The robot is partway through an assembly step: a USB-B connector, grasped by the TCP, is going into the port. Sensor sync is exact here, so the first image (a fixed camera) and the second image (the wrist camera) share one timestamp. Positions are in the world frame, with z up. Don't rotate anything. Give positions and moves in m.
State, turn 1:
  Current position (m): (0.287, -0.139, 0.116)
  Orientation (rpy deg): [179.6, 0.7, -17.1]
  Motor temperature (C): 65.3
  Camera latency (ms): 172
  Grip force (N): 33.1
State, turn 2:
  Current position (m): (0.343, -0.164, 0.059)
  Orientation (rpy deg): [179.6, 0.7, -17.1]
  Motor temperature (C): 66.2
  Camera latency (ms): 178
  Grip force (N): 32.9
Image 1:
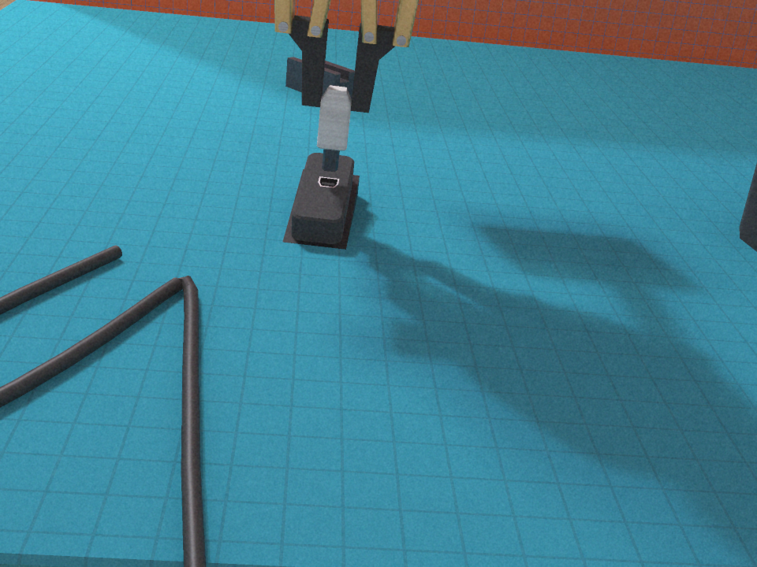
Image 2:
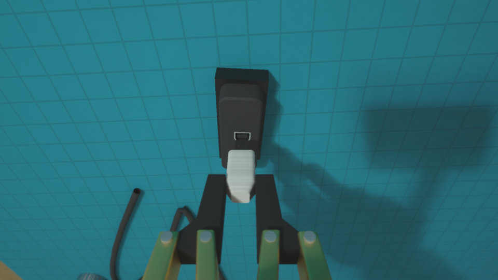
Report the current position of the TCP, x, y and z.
(0.343, -0.164, 0.059)
